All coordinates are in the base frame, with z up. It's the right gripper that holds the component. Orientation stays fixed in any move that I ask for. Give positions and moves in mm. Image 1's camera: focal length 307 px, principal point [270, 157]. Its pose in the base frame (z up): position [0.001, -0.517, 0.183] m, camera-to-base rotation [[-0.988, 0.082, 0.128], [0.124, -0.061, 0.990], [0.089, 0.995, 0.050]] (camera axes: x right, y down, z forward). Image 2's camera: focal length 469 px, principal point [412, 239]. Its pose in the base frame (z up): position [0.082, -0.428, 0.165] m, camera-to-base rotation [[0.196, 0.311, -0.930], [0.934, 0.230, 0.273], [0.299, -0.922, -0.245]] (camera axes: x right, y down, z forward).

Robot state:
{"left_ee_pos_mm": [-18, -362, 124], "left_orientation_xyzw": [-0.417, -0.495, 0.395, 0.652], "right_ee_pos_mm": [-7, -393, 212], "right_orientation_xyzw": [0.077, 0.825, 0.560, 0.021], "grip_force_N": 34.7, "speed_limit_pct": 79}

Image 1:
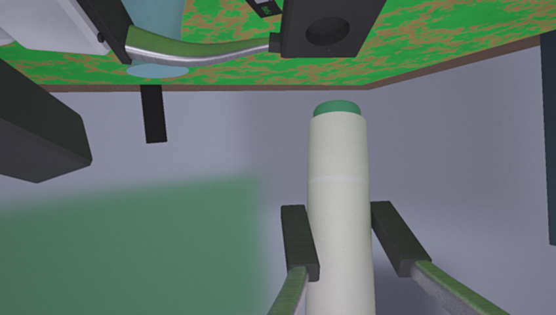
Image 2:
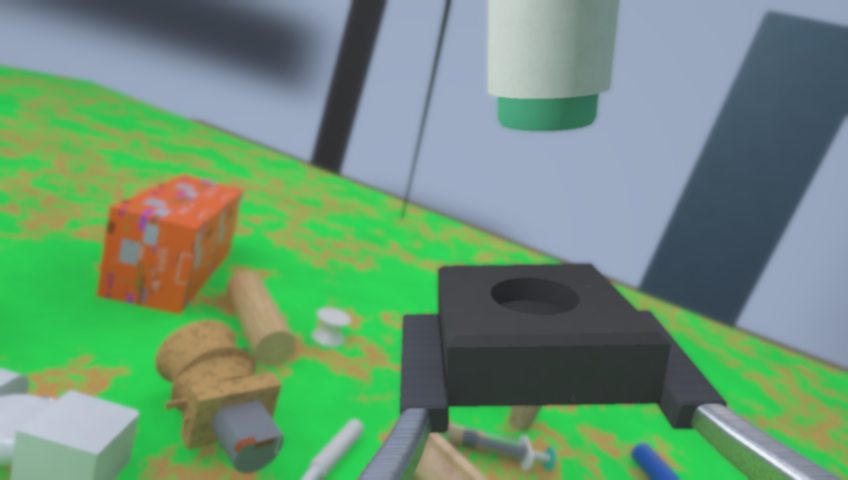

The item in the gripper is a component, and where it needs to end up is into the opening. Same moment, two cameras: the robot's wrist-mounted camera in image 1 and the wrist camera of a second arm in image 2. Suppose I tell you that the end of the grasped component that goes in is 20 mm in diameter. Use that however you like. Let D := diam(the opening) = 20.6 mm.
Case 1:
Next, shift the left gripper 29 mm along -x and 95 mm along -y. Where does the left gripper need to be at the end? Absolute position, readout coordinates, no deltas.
[-47, -457, 124]

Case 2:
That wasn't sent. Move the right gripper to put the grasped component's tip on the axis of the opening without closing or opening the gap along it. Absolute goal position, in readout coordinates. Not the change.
[-7, -393, 212]
